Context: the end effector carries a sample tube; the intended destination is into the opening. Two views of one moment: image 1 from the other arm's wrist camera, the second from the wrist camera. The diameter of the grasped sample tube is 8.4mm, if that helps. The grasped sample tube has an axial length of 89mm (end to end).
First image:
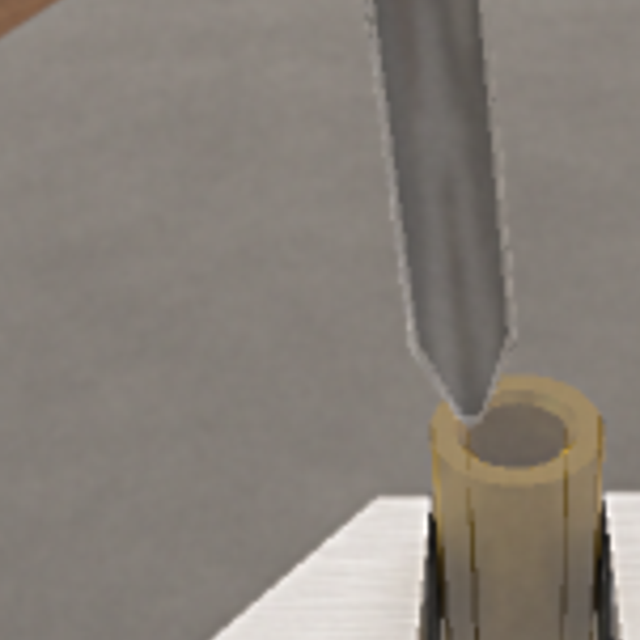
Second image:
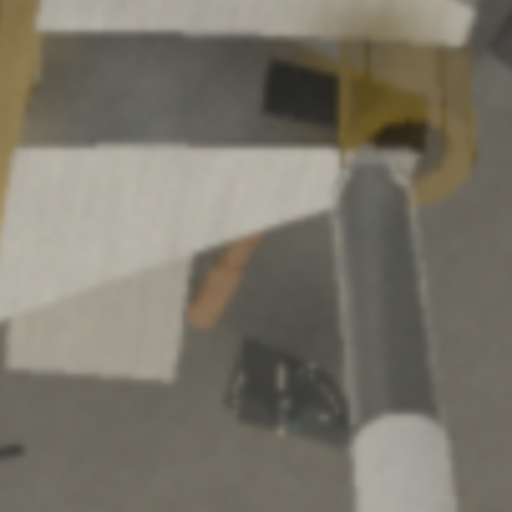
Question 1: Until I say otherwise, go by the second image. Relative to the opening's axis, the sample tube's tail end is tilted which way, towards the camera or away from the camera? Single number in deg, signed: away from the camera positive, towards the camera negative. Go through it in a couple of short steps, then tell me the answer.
If it were straight, the sample tube would be seen about 39° from end-on
It's seen about 36° from end-on
Its tail end leans 39 - 36 = 3° towards the camera, so its tip points away from the camera
Final answer: -3

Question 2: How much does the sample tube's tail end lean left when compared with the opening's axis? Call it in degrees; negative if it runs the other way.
-4

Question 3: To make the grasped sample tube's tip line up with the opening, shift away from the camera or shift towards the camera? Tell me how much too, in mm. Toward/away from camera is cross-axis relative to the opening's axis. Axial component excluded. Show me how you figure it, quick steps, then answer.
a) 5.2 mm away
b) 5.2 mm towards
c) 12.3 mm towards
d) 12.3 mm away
The second image: tip at [366, 152], opening at [407, 155]
The first image: tip at [471, 417], opening at [516, 427]
Let g be the gap along the axis, d the offset away from the second image's camera, and s the offset to the right in the second image
s ≈ -4.3 mm
In the second image it looks -0.4 mm out along the axis: 0.63 g + 0.78 d + 0.01 s = -0.4
In the first image it looks -3.7 mm across the axis (right is positive): 0.96 d - 0.29 s = -3.7
Solving: g = 5.8 mm, d = -5.2 mm
Final answer: a

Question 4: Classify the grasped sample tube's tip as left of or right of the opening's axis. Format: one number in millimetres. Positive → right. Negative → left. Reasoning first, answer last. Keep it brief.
Tip at [366, 152], opening at [407, 155]
Gap along the axis ≈ 5.8 mm
Pushed straight in, it lands at [366, 119]
Its miss has a component of 40.1 px left
Scale that way ≈ 9.23 px/mm
Offset = 40.1 / 9.23 = 4.3 mm
Final answer: -4.3
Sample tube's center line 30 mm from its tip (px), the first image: [434, 79]
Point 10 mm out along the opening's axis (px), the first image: [515, 334]
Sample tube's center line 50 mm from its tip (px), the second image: [405, 494]
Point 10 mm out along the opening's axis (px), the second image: [409, 213]
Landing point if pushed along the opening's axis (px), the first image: [473, 471]

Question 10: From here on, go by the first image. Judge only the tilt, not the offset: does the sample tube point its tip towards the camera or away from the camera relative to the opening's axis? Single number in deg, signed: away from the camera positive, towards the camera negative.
-3
